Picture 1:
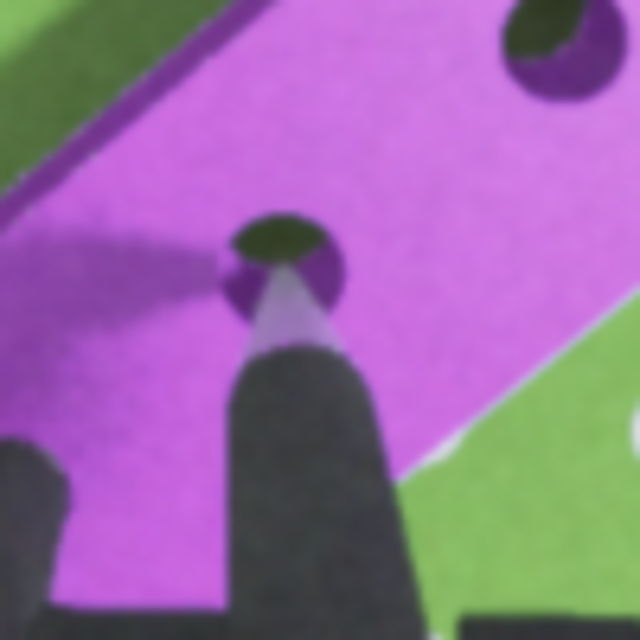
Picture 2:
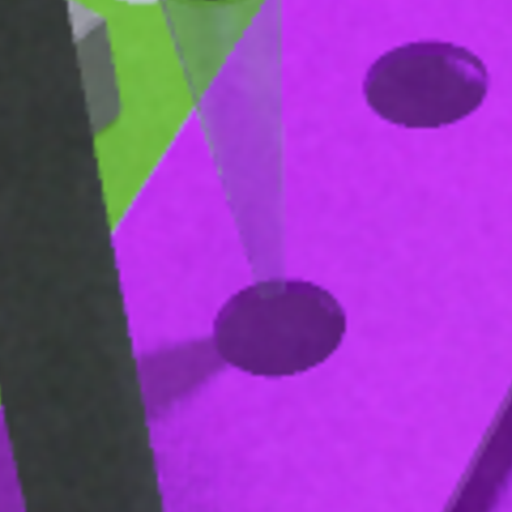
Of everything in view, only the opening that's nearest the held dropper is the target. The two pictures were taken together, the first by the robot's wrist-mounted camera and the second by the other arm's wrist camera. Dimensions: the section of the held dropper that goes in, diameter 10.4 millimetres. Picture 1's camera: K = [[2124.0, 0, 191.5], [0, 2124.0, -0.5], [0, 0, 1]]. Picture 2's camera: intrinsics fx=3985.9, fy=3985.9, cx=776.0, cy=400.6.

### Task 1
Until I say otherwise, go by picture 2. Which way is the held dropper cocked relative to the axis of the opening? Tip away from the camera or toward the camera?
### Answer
Toward

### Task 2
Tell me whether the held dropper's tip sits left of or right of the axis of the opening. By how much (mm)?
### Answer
0 mm
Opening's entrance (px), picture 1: [282, 273]
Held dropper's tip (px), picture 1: [284, 278]
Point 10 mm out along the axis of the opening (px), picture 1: [286, 307]
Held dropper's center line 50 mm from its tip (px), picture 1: [308, 482]
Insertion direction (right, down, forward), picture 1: [0.01, -0.16, 0.99]
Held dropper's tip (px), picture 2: [270, 289]
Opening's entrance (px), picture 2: [279, 327]
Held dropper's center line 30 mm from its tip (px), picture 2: [226, 24]
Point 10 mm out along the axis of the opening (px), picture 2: [267, 246]
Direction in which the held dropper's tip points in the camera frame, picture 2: [0.03, 0.68, 0.73]
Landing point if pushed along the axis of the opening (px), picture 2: [275, 321]
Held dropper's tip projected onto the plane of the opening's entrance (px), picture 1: [282, 265]
